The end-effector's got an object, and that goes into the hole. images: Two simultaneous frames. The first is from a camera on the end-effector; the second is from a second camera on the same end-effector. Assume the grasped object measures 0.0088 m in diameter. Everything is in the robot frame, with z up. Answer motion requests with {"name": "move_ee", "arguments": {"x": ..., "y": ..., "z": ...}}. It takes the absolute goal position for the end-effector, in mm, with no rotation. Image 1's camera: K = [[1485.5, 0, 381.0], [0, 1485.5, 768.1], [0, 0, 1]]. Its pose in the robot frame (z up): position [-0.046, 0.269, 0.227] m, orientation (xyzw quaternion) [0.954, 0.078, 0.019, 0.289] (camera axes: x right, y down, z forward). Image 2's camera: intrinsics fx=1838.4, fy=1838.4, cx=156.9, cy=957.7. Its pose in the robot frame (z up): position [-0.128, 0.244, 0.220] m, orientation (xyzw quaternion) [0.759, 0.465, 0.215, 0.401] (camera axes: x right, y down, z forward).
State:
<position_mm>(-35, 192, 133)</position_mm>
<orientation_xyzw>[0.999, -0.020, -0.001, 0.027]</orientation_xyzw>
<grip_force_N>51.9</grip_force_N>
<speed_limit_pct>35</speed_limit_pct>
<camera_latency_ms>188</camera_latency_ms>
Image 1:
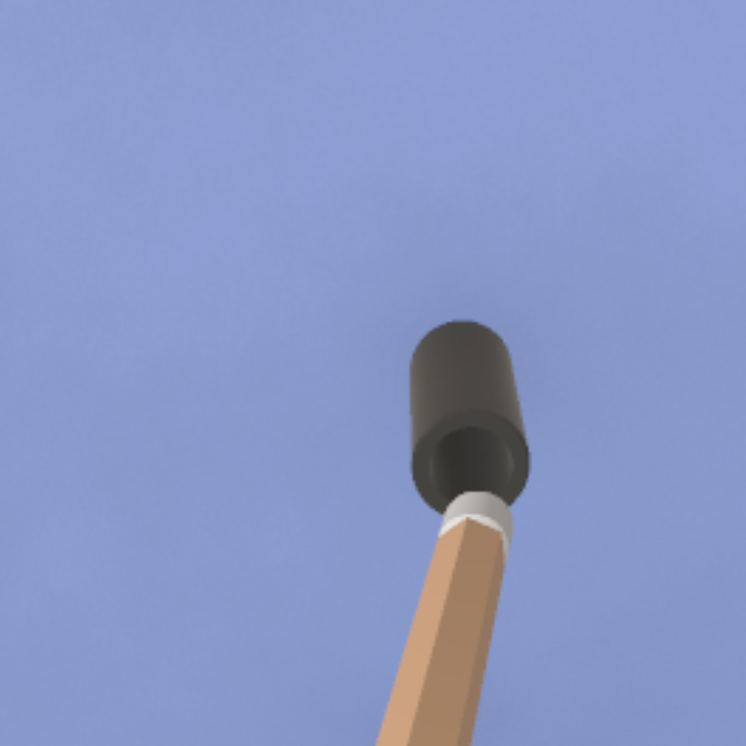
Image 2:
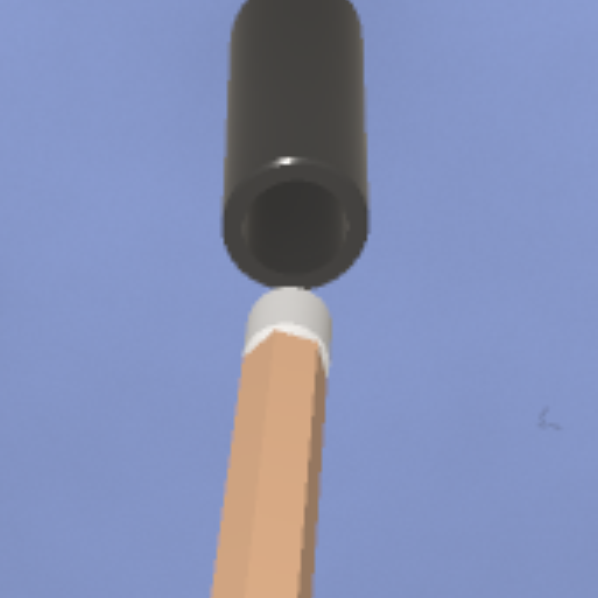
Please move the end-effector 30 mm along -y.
{"name": "move_ee", "arguments": {"x": -35, "y": 162, "z": 133}}
